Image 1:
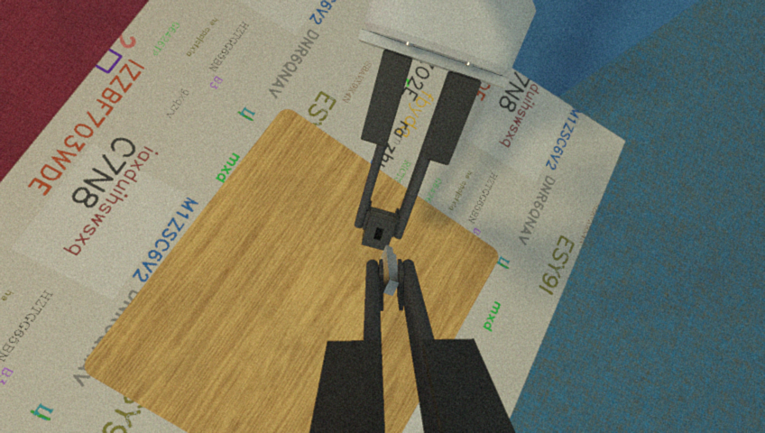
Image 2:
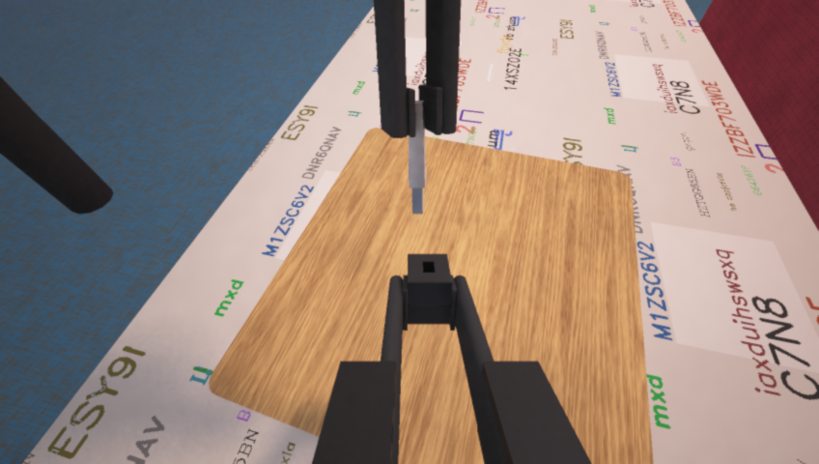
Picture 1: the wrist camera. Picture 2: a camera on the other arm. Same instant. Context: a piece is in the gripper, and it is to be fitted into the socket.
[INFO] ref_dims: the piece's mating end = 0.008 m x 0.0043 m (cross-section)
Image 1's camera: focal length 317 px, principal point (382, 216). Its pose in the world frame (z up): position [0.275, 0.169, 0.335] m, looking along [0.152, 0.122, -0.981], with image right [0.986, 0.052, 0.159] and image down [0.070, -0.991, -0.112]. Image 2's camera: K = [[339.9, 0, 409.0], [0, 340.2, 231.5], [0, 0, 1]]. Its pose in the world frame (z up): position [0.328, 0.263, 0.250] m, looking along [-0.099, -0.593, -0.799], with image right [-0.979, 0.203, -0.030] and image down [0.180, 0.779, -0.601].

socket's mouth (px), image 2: (428, 266)
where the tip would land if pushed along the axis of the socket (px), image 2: (417, 267)
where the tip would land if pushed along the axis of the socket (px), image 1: (385, 235)
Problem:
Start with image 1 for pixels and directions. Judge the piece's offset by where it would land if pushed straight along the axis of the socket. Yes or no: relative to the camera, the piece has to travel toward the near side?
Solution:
Yes
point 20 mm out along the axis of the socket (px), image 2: (429, 228)
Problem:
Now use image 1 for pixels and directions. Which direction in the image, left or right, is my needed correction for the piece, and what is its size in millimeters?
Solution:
Left, 4.9 mm
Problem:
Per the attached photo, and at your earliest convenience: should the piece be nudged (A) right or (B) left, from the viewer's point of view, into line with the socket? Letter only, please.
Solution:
B
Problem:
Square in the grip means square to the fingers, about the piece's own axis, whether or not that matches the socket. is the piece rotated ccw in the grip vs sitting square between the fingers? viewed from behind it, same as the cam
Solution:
no
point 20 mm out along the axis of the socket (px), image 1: (378, 244)
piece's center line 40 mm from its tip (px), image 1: (390, 285)
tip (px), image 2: (418, 210)
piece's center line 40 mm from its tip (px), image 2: (416, 110)
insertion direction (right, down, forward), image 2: [0.00, 0.88, 0.48]
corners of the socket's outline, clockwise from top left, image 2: (422, 261), (433, 261), (435, 272), (423, 272)
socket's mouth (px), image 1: (378, 233)
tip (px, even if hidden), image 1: (386, 251)
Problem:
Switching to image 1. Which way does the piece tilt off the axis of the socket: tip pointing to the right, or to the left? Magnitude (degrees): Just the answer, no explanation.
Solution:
left, 1°
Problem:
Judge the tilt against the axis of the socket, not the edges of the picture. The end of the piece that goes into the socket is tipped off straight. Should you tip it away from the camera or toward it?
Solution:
away
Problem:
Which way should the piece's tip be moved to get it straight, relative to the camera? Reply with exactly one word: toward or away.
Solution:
away
